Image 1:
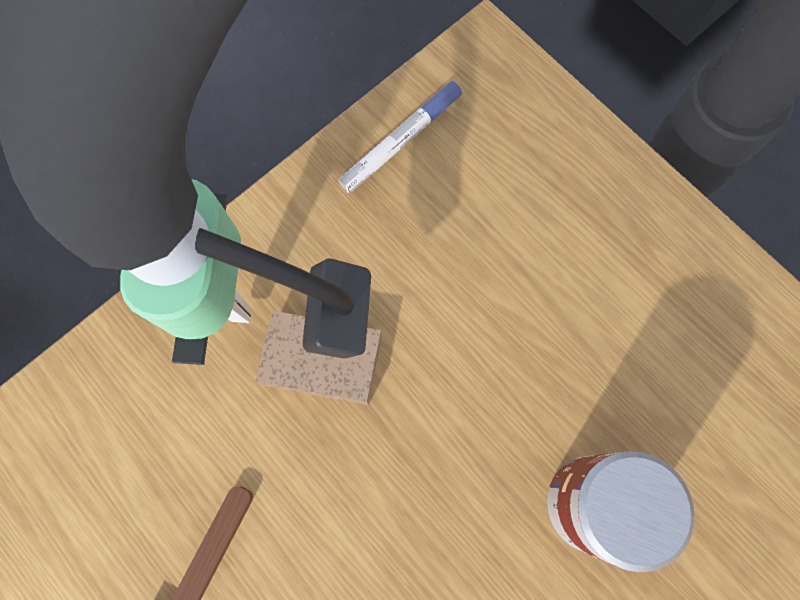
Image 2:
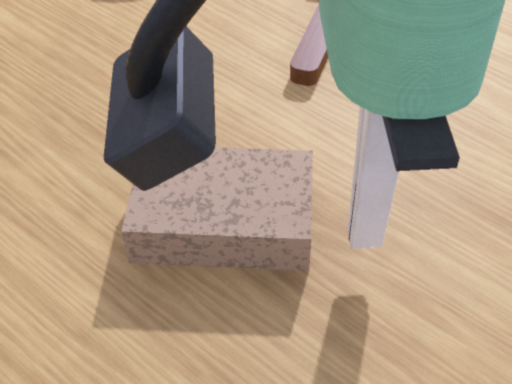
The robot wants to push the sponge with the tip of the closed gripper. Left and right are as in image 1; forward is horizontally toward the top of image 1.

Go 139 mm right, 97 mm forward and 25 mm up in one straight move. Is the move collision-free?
Yes
